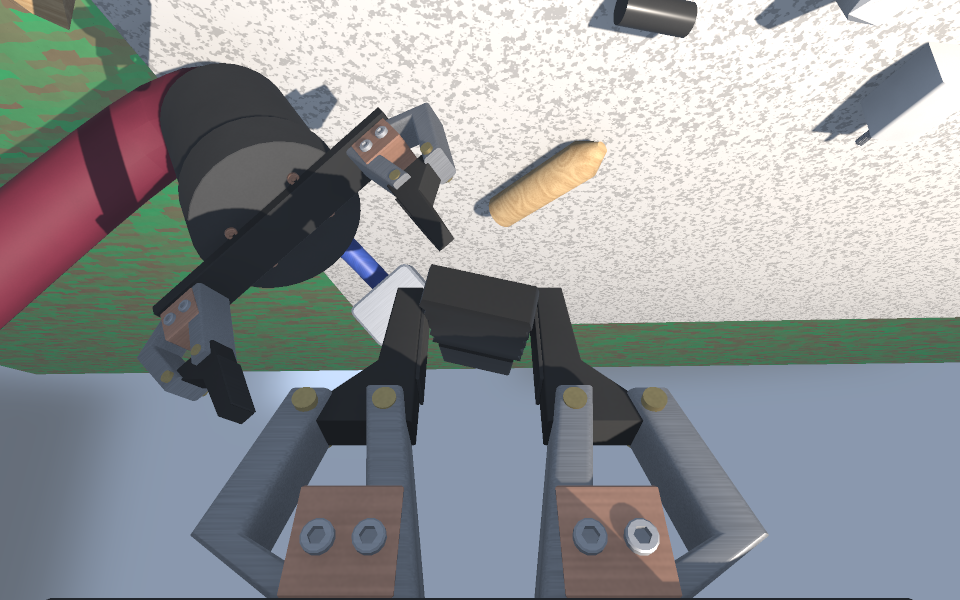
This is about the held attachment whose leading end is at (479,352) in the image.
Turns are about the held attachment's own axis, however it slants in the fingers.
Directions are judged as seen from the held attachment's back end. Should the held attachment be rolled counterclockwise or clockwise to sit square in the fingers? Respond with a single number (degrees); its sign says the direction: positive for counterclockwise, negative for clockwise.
12.9

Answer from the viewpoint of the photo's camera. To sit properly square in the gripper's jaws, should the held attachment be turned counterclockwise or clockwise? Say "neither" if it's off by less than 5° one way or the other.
Counterclockwise
